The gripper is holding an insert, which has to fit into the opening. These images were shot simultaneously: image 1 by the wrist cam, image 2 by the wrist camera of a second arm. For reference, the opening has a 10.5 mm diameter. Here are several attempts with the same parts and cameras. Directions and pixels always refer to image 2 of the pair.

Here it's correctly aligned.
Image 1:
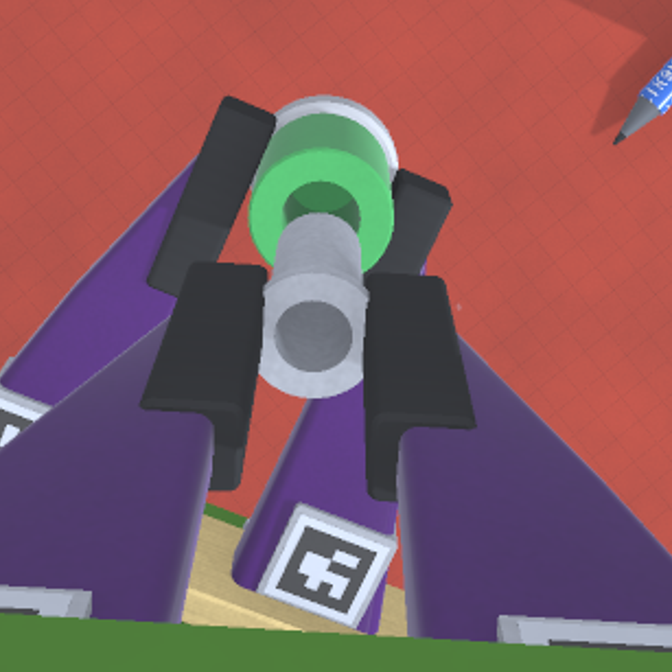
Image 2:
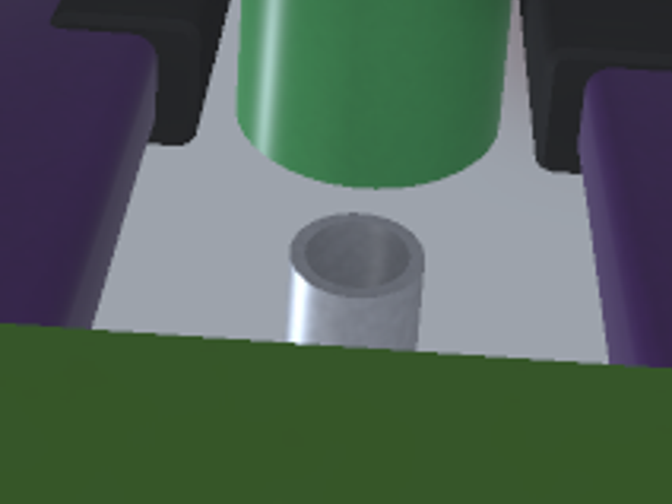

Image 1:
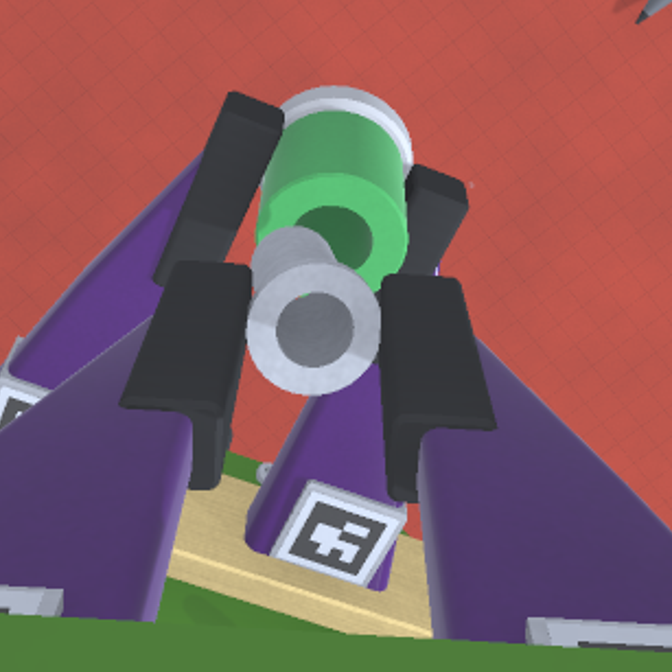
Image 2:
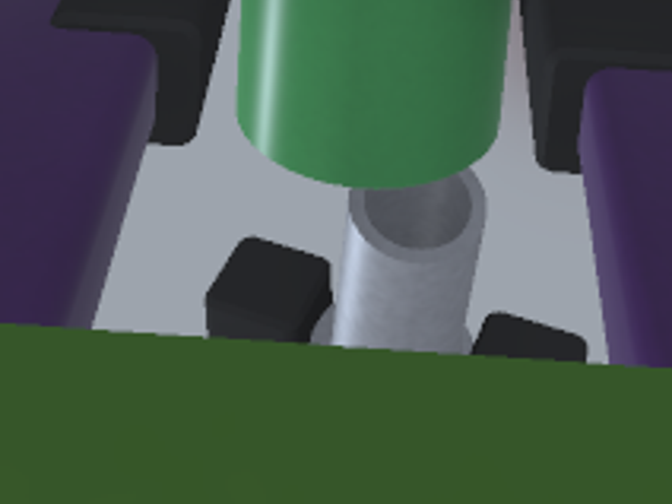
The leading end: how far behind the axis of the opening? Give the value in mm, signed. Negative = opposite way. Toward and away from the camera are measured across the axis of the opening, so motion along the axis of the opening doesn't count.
-2
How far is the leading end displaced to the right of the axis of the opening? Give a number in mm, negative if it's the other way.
4

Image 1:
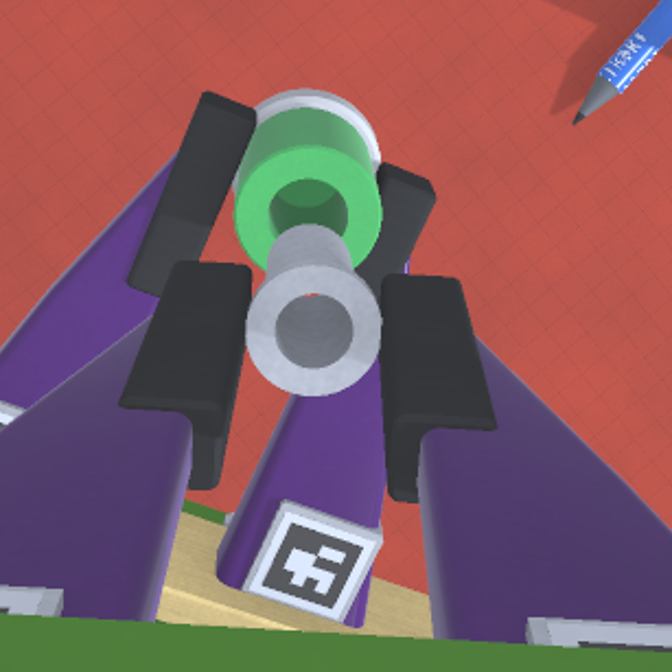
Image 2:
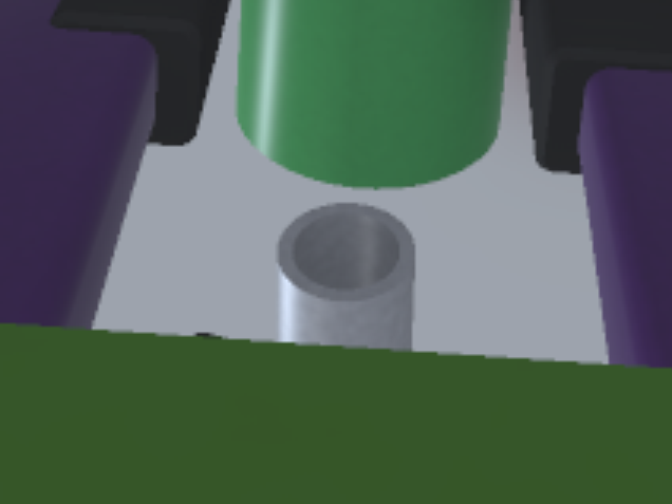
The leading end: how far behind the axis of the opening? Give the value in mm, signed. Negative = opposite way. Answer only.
-2
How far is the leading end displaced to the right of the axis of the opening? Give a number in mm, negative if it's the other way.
-1

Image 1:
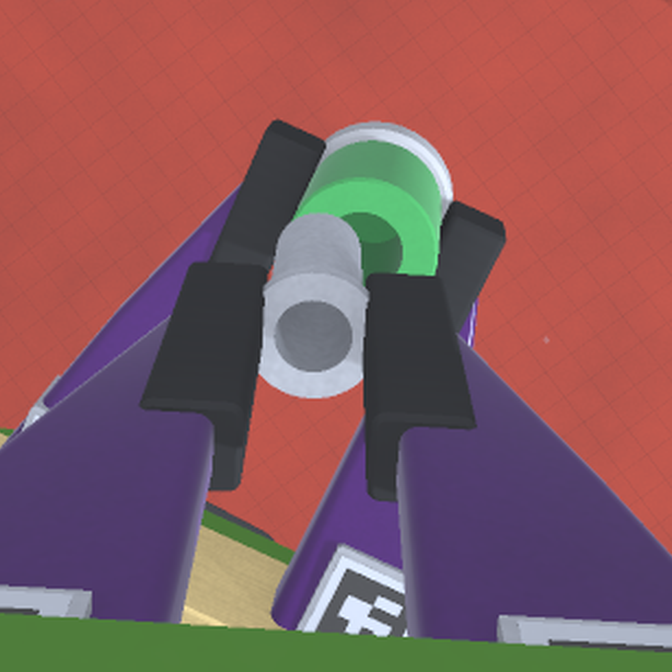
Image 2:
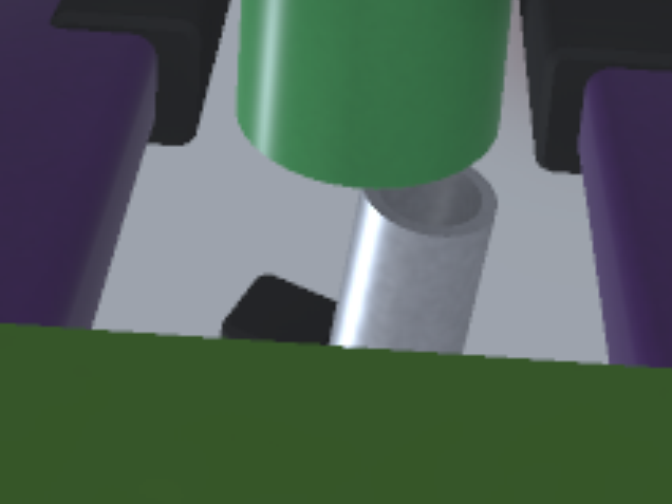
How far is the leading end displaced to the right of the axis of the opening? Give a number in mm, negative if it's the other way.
5

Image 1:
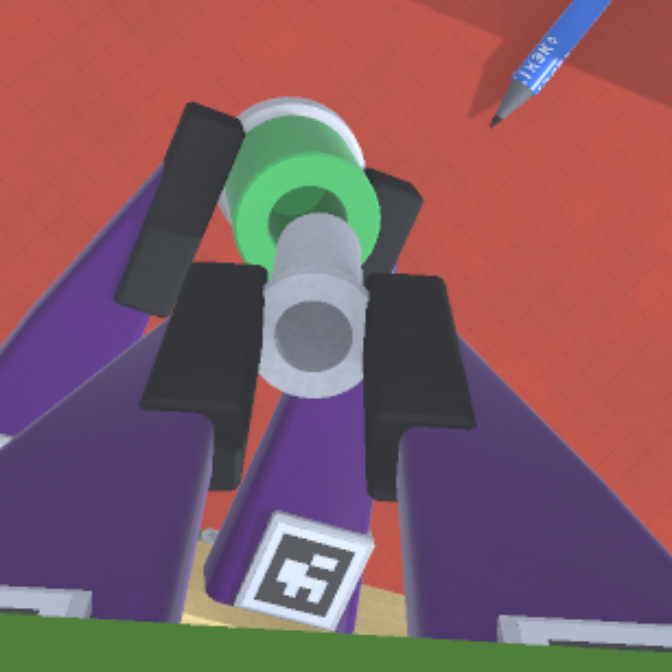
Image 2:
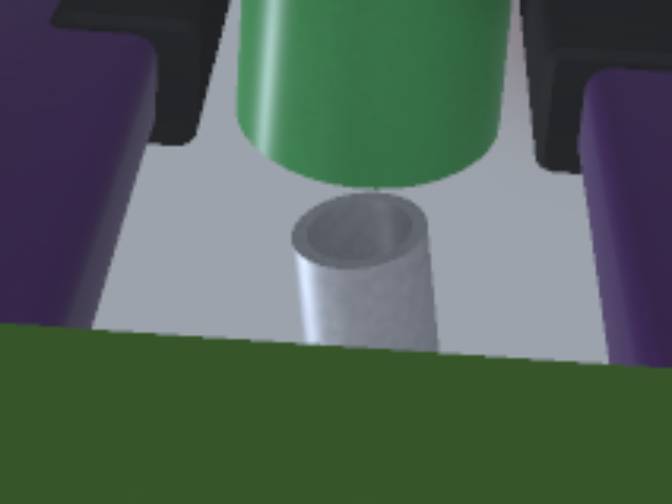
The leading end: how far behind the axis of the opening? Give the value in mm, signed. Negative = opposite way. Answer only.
0
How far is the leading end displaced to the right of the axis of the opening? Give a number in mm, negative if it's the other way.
0
